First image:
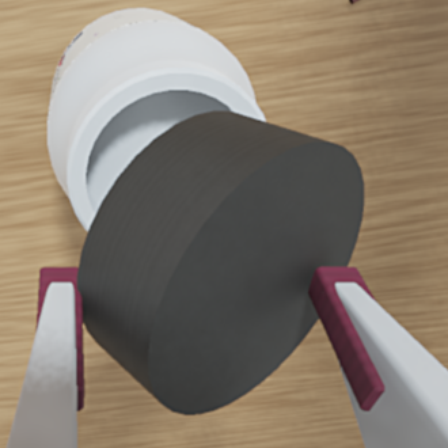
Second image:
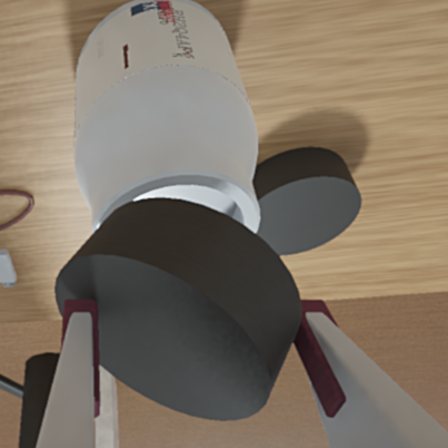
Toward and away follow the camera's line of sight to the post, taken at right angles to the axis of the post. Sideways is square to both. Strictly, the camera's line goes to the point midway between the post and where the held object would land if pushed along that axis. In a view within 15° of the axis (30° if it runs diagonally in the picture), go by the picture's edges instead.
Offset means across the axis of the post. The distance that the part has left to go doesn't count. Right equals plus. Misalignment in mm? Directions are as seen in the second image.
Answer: 1.6 mm

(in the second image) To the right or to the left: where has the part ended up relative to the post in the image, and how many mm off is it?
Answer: To the right, 1.6 mm

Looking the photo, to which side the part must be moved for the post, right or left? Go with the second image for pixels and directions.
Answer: Left

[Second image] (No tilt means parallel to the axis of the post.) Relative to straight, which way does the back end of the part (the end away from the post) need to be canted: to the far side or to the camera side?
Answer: Far side

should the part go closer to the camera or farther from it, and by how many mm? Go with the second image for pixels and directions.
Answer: farther from the camera, 6.1 mm

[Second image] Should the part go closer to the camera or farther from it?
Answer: Farther

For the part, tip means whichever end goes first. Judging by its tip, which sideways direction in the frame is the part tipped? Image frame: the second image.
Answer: Right
